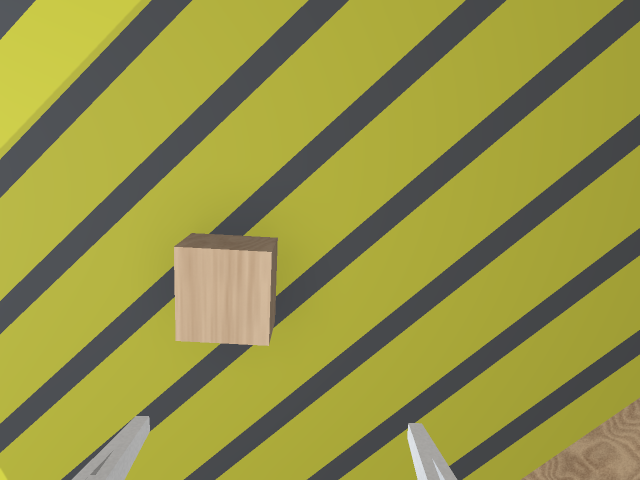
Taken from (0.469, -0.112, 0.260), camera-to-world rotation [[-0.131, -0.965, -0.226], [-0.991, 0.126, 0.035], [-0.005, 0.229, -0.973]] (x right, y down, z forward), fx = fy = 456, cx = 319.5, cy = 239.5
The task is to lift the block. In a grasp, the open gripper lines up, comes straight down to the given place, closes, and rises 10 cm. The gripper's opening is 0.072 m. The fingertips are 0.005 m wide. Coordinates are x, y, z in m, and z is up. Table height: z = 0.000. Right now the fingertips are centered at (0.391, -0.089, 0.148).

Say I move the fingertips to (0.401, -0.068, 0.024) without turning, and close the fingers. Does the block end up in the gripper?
No.

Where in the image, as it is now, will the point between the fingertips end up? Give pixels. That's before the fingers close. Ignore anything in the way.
(257, 270)

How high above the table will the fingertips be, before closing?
0.024 m
